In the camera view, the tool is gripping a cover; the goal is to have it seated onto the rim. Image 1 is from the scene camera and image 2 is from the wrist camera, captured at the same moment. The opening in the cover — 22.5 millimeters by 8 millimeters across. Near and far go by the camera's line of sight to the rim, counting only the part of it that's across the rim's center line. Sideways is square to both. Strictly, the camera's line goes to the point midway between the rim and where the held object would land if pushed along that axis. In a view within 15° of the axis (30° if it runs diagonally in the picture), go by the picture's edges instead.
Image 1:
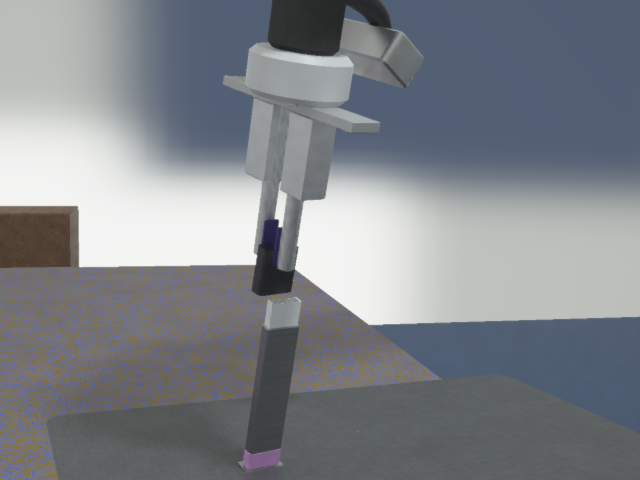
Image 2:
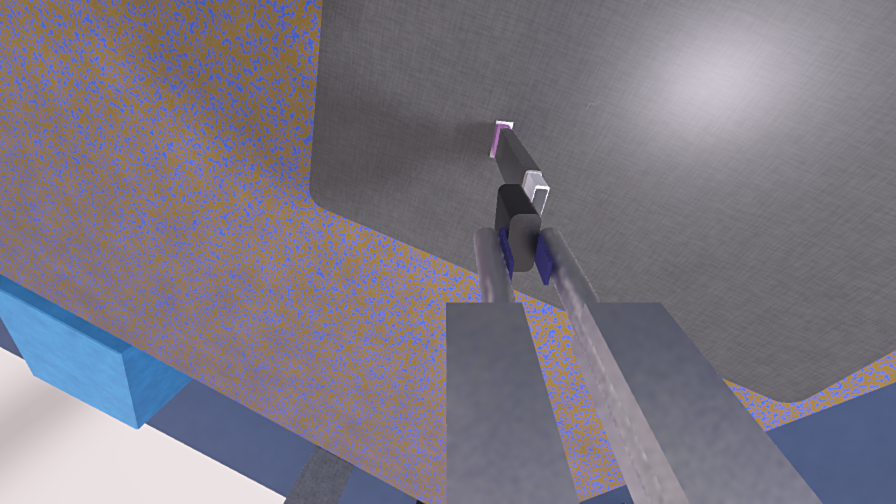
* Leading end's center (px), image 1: (271, 290)
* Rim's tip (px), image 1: (284, 300)
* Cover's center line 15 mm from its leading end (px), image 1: (275, 268)
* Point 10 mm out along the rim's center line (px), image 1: (286, 285)
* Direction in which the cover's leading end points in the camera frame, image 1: [-0.17, 0.93, 0.31]
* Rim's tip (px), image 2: (536, 207)
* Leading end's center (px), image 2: (508, 210)
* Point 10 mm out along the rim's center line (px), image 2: (542, 217)
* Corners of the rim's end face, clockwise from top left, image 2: (536, 185), (550, 186), (537, 227), (524, 226)
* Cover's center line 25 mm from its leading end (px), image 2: (519, 238)
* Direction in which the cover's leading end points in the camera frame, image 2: [-0.02, -0.54, 0.84]
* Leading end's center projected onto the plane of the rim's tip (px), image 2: (507, 209)
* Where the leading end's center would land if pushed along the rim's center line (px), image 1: (271, 292)
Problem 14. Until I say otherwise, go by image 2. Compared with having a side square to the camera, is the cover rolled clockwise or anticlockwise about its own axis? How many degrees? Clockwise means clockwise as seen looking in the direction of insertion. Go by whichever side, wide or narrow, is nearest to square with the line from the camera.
Clockwise, 26 degrees
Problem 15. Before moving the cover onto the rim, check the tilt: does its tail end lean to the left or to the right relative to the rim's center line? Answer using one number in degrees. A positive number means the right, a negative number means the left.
1
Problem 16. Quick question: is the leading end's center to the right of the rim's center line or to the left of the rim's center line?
Left
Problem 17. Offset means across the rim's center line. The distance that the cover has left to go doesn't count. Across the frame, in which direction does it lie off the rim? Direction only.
left
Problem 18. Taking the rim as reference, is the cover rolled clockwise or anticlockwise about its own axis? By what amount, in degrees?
Anticlockwise, 7 degrees
